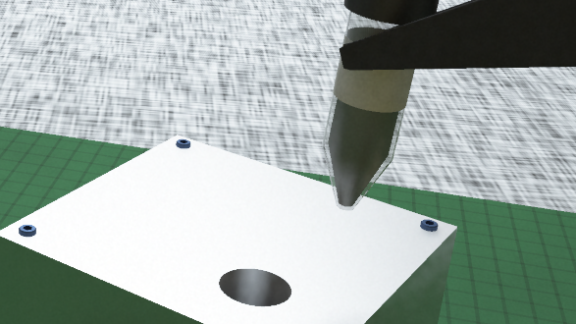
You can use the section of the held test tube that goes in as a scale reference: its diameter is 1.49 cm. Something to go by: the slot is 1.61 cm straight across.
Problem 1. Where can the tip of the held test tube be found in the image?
(345, 206)

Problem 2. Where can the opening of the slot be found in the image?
(255, 286)

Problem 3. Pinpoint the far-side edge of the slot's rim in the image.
(258, 269)

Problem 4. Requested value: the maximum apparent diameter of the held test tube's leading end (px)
18

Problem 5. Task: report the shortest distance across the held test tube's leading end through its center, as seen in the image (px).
7

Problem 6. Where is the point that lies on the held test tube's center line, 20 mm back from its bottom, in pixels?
(363, 122)

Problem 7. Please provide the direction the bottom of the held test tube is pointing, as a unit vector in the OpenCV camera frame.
[-0.10, 0.91, 0.40]

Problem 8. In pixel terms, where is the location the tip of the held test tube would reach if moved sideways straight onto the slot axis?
(265, 205)

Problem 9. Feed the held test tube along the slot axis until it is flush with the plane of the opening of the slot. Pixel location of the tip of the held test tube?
(331, 287)

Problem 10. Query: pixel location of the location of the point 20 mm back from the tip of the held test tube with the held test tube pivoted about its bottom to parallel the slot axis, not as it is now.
(358, 121)

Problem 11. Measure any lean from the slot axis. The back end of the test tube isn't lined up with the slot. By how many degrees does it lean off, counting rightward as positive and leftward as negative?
+3°

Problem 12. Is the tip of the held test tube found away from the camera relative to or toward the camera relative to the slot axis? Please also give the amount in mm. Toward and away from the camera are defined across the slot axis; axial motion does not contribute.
5.3 mm away

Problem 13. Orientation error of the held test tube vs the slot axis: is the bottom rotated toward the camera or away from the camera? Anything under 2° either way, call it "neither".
neither
